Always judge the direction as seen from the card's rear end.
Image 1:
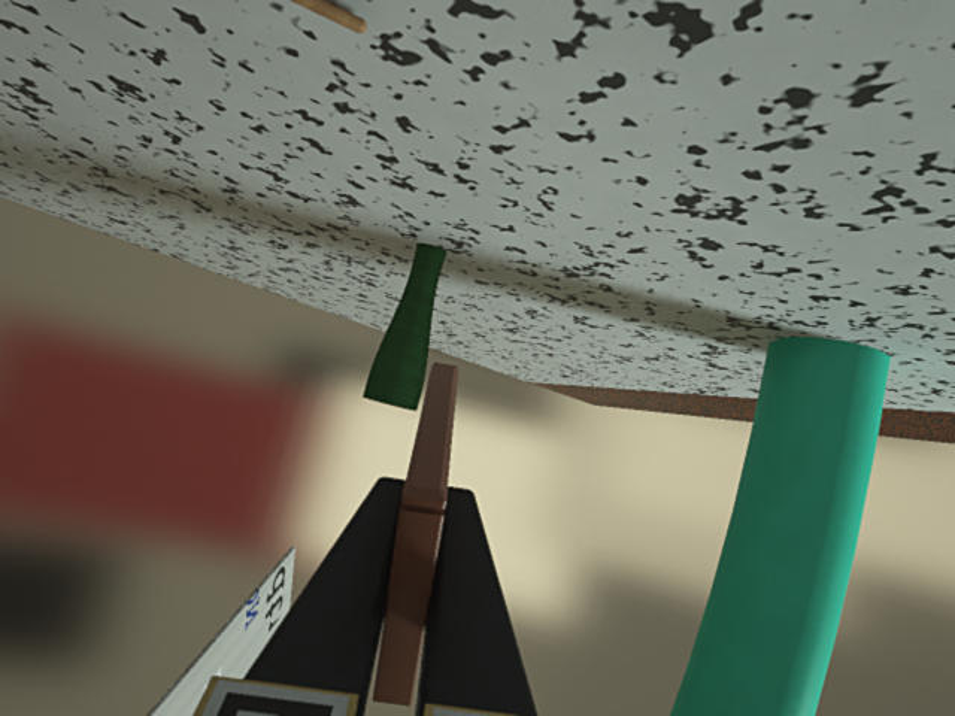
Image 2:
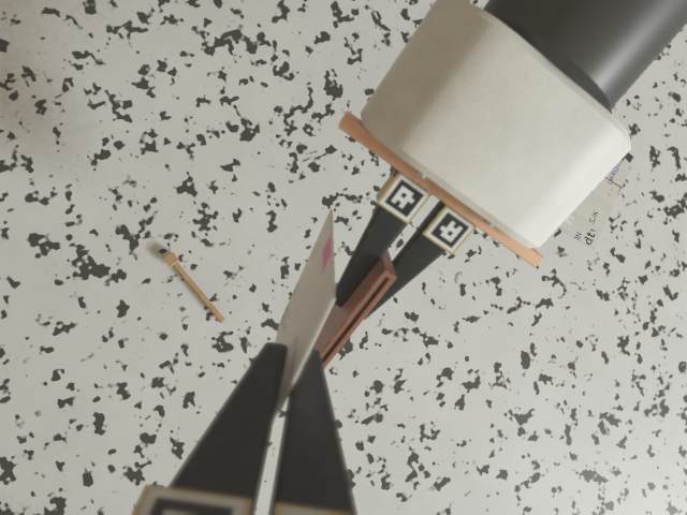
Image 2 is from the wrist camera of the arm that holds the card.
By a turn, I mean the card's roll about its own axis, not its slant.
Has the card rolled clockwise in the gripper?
Yes
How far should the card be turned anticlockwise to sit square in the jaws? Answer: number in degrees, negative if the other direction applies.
13
